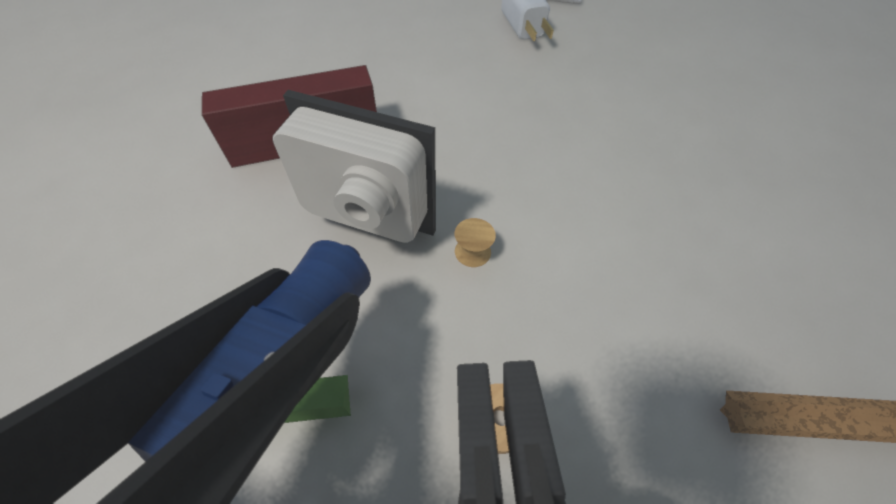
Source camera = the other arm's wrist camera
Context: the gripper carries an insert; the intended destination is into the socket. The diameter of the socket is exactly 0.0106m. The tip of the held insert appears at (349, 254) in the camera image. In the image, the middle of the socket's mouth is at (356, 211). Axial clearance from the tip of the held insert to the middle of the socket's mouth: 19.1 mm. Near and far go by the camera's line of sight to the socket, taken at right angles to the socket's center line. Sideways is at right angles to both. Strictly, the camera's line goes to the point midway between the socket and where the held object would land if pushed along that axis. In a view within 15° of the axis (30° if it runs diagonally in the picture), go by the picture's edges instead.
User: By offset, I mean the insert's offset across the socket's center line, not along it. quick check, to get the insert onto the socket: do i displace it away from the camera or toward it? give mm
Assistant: away from the camera, 3.7 mm
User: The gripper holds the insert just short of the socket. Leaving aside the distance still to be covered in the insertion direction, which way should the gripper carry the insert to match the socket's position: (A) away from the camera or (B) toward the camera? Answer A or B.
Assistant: A
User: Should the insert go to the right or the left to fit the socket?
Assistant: It should go to the left.
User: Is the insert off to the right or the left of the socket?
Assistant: It's off to the right.
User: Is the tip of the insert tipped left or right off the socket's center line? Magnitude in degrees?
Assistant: 6 degrees right
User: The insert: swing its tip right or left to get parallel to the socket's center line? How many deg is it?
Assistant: 6 degrees left
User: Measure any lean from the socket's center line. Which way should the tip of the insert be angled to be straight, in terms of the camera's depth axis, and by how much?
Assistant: Toward the camera, 14°
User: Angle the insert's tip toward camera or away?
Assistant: toward
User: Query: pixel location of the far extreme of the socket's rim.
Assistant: (353, 217)
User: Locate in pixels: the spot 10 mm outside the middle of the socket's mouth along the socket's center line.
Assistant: (344, 231)
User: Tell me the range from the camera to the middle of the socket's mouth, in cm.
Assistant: 17.1 cm
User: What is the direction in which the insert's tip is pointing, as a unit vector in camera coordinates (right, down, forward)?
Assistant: [0.33, -0.61, 0.72]
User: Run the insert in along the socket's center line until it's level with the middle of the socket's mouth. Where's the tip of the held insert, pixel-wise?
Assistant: (372, 215)
